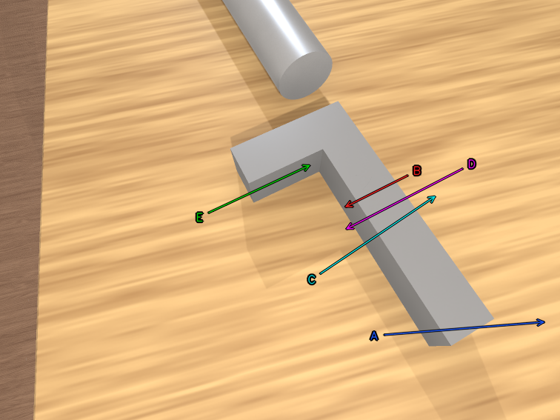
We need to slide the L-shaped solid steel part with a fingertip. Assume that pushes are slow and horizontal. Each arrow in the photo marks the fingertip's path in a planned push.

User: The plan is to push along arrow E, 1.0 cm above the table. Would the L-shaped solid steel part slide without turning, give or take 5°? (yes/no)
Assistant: no
